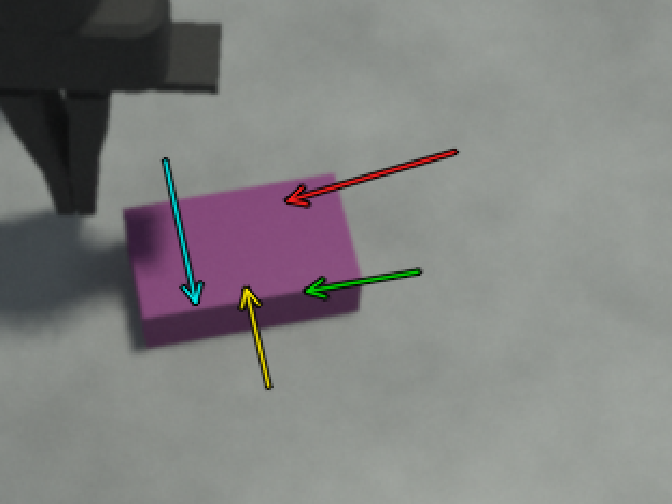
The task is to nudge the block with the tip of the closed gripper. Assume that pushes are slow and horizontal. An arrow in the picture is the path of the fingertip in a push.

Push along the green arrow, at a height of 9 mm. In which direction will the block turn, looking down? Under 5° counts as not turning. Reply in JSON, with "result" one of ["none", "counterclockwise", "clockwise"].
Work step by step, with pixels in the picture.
The push goes from (418, 271) to (307, 291).
In the picture, it goes mostly left.
The center of mass is at (241, 260).
The push's line passes below the center of mass.
Pushing left, below the center of mass, turns it clockwise.
Answer: {"result": "clockwise"}
